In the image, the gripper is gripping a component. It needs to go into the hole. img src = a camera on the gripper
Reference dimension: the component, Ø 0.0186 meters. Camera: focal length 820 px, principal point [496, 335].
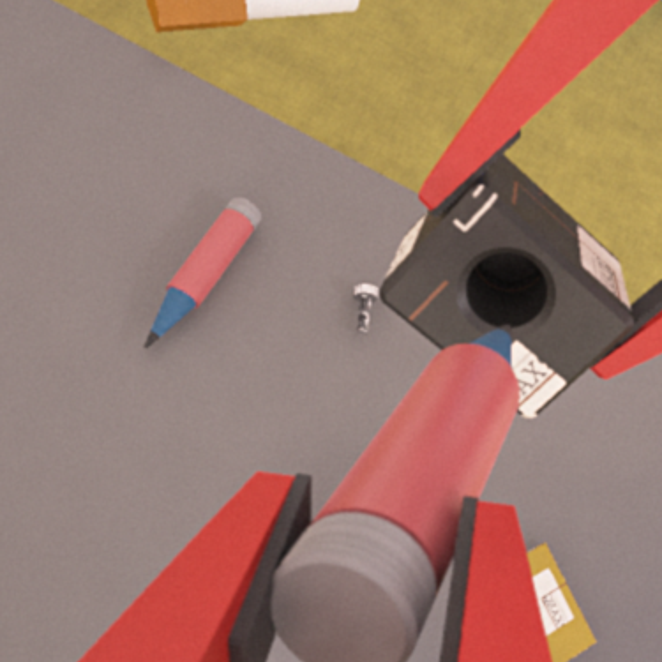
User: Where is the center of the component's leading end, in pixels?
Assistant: [506, 328]

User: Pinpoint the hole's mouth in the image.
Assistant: [506, 294]

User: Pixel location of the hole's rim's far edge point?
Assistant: [502, 331]

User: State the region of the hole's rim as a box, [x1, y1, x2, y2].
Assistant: [465, 255, 547, 331]

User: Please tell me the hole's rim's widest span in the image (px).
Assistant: 83

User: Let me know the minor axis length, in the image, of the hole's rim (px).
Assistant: 76

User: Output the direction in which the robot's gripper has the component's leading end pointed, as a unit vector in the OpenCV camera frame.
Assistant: [0.21, -0.36, 0.91]

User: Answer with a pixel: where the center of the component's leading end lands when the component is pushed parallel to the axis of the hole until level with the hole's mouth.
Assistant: [508, 307]

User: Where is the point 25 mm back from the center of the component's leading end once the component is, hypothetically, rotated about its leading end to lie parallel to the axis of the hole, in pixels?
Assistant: [501, 381]

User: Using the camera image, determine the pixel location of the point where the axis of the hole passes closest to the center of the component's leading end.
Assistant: [503, 315]

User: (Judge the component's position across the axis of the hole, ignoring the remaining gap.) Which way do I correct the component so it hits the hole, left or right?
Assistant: left

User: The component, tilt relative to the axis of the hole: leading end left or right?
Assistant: Right

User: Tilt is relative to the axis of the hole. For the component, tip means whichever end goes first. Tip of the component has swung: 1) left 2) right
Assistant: 2

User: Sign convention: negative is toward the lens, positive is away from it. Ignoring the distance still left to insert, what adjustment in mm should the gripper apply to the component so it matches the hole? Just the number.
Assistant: -3

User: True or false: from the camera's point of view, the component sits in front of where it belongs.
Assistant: False

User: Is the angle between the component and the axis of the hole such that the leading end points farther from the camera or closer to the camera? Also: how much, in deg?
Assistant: 3° farther

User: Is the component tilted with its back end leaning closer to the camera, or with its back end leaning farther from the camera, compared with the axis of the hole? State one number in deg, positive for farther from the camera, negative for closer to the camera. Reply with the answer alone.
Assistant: -3
